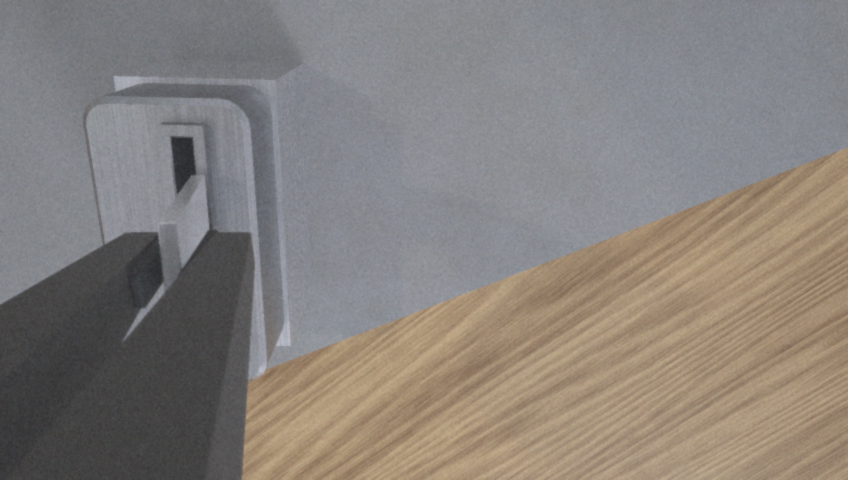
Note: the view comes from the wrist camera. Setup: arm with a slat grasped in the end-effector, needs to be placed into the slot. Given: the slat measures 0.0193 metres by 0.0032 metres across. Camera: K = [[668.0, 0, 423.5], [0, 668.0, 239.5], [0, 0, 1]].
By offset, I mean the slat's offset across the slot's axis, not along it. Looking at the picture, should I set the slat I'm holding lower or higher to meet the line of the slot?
higher

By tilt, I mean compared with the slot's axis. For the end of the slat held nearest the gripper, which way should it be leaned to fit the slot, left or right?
left

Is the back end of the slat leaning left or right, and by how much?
Right, 13.6°

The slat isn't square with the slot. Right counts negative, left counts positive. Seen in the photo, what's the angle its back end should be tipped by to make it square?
13.6°

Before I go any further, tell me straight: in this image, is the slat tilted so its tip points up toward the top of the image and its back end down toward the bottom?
No

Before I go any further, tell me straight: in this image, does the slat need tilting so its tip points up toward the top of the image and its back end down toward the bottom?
Yes

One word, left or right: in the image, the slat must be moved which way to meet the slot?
left

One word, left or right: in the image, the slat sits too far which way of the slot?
right
